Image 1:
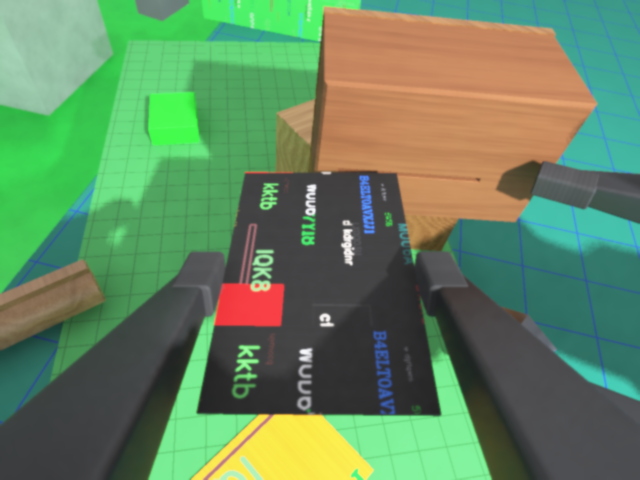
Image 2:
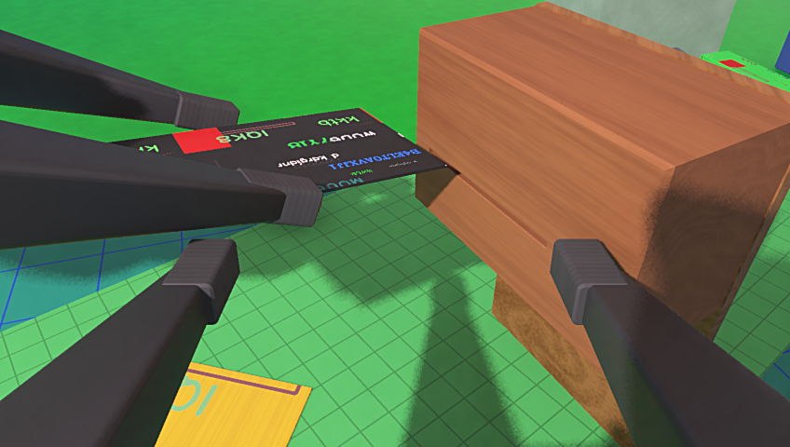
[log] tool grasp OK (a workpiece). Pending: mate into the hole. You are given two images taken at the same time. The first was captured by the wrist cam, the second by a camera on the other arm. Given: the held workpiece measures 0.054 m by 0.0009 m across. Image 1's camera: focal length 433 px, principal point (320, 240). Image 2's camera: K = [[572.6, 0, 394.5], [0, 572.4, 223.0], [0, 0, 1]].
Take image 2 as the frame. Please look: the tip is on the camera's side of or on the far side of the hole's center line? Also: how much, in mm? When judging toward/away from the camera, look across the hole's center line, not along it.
far side, 25.1 mm
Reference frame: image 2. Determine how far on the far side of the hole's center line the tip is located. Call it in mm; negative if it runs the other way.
25.1
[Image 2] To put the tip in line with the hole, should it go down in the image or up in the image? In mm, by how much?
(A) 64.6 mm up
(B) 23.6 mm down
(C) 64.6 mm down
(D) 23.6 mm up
B
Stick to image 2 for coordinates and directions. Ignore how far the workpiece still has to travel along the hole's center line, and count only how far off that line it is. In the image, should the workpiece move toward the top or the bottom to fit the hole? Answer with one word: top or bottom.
bottom
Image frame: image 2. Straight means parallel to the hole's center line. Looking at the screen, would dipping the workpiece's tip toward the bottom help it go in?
No
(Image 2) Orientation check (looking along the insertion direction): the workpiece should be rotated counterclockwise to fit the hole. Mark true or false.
False
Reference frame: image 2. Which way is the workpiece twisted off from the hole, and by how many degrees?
Counterclockwise, 5°
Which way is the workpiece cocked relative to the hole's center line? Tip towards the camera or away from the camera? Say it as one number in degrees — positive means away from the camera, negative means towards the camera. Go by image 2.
3
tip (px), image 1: (320, 173)
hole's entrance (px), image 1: (409, 175)
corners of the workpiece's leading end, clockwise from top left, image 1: (249, 171), (392, 172), (392, 174), (249, 173)
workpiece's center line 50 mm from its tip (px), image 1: (319, 284)
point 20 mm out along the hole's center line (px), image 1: (416, 215)
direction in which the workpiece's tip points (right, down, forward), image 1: [0.01, -0.73, 0.69]
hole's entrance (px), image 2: (480, 192)
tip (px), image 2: (398, 134)
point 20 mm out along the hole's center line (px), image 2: (420, 212)
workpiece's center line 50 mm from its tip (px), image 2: (243, 160)
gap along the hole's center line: 7.0 mm
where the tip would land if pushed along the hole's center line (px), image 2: (417, 129)
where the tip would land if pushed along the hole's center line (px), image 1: (321, 159)
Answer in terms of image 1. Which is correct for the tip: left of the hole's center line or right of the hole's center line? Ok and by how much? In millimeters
left, 32.2 mm
